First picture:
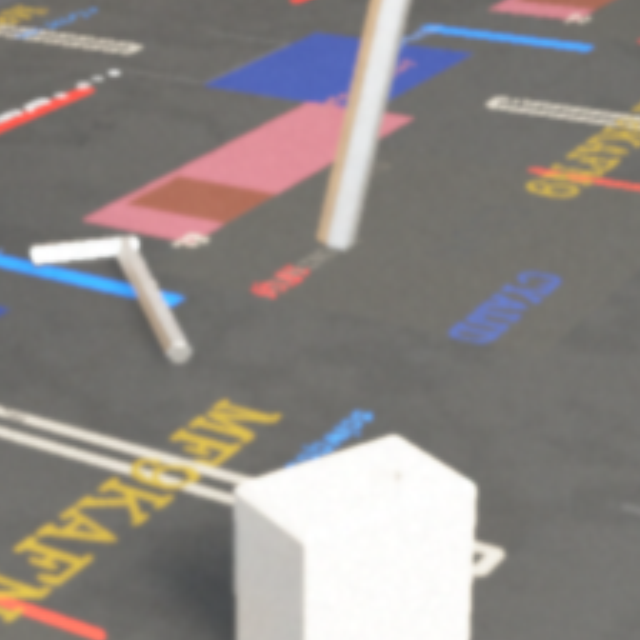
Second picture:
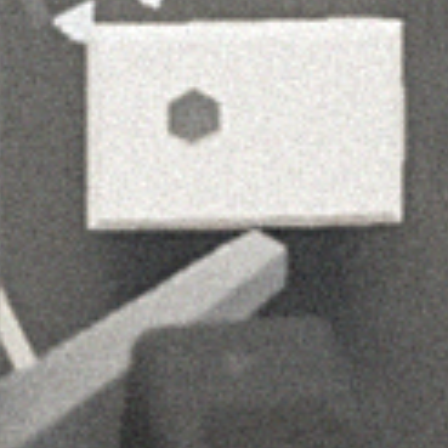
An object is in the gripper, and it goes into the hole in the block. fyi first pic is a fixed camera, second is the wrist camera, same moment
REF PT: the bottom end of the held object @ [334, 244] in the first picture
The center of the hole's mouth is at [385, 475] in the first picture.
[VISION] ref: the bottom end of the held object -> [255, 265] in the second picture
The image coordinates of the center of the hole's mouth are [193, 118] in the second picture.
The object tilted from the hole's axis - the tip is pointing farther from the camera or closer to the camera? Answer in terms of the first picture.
Closer
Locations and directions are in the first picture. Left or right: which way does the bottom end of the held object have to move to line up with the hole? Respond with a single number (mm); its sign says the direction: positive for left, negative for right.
-8
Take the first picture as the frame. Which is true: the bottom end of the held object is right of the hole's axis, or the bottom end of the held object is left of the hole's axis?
Left
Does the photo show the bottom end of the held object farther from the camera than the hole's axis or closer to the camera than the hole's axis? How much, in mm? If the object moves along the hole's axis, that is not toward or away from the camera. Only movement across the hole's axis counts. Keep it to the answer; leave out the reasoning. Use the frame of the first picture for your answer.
Farther, 4 mm
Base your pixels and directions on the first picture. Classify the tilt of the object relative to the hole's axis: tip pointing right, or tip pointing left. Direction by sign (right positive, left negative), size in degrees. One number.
-12.0
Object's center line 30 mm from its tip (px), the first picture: [385, 23]
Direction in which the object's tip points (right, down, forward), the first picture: [-0.19, 0.92, 0.35]
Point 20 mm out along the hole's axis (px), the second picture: [200, 136]
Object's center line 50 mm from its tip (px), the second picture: [24, 429]
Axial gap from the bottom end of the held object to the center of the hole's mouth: 33 mm
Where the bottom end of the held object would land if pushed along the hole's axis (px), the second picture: [232, 207]
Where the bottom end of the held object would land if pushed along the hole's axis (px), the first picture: [332, 459]
